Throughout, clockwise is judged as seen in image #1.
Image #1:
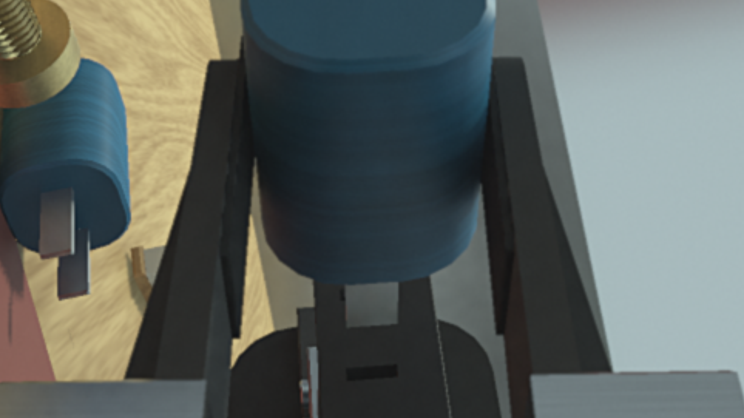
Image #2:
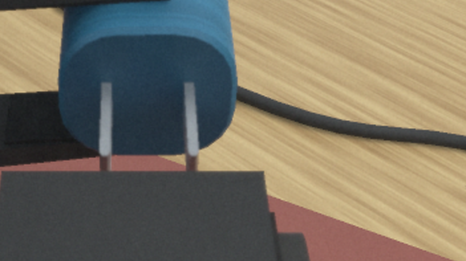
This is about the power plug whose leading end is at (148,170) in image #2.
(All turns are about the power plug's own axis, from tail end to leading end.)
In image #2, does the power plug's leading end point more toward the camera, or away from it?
toward

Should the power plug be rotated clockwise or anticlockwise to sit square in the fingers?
clockwise

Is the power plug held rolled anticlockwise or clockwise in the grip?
anticlockwise
